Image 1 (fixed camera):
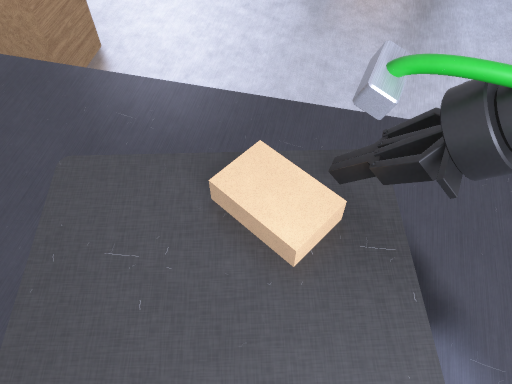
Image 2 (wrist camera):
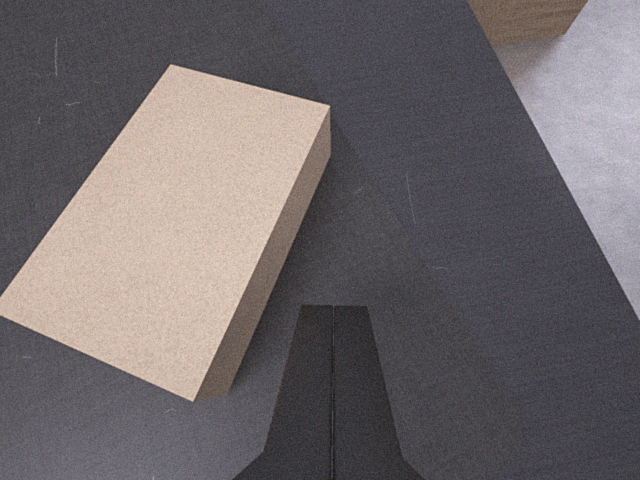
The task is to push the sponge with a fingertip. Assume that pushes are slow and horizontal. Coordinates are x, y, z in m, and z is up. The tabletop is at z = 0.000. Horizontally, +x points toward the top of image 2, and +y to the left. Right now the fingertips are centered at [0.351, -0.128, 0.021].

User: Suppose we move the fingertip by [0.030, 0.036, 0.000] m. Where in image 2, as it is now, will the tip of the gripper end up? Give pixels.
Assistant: [229, 244]

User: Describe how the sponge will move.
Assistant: It slides along with almost no turn.
